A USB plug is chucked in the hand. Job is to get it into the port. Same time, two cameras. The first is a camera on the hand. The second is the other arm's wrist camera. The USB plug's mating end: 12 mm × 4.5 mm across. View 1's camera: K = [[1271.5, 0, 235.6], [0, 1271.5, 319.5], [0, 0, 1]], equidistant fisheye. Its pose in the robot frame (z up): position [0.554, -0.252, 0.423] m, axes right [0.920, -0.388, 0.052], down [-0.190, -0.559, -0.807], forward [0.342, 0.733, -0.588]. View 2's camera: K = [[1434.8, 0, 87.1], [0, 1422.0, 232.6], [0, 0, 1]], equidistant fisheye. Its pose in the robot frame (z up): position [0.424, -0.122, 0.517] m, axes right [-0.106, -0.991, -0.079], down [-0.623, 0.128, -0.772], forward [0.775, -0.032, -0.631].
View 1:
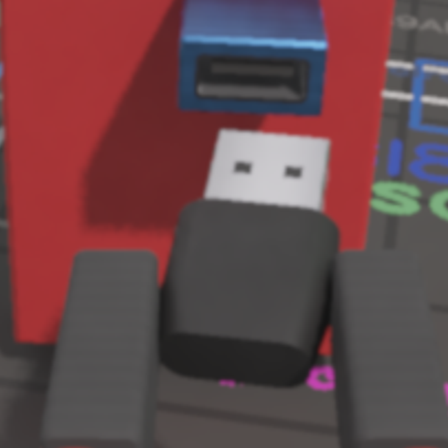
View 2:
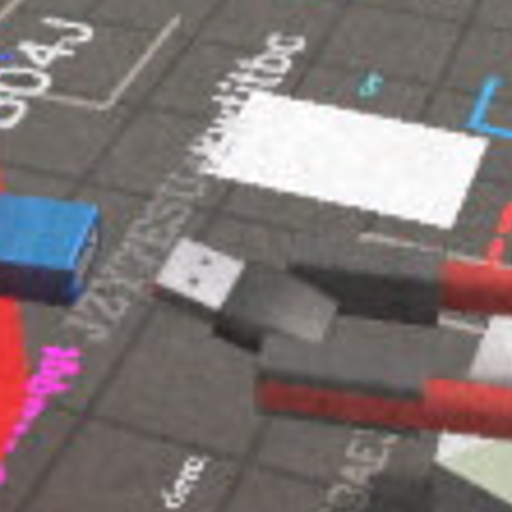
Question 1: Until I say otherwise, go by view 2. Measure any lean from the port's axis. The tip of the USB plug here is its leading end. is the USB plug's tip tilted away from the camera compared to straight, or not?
no
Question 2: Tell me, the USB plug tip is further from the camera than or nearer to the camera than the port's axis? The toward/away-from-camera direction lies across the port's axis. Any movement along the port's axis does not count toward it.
Further
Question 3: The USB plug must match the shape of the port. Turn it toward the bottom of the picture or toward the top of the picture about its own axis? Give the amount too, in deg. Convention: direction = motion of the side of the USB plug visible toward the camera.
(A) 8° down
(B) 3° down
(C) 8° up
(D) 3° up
D
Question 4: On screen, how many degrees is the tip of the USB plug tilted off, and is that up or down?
16°, up
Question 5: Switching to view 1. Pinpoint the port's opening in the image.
(252, 78)
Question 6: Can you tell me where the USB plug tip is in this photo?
(275, 148)
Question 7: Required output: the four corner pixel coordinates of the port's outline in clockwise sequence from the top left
(200, 57), (305, 62), (302, 99), (198, 94)
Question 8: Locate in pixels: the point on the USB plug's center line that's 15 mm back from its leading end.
(255, 249)
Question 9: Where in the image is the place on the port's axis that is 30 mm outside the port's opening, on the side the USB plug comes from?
(255, 210)
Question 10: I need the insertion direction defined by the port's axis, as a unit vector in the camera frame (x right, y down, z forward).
[0.00, -0.59, 0.81]
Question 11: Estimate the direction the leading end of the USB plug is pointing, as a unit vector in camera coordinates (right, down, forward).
[0.15, -0.77, 0.62]
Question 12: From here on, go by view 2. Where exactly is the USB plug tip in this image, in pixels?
(166, 266)
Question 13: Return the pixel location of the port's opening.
(86, 256)
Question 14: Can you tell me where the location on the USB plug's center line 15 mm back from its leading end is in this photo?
(246, 302)
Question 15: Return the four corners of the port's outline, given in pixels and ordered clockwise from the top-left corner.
(95, 223), (97, 244), (77, 290), (74, 269)
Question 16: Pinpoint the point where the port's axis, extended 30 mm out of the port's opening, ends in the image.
(258, 279)
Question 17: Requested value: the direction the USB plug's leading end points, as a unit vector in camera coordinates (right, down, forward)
[-0.89, -0.40, 0.20]
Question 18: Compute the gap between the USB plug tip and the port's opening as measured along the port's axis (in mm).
13.4
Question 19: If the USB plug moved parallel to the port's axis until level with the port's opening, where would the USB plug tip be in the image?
(91, 256)
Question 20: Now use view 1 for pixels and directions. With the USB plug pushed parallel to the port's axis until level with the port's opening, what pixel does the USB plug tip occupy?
(272, 95)
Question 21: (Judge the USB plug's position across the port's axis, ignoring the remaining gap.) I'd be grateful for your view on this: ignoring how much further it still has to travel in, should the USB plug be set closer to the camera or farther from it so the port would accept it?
closer
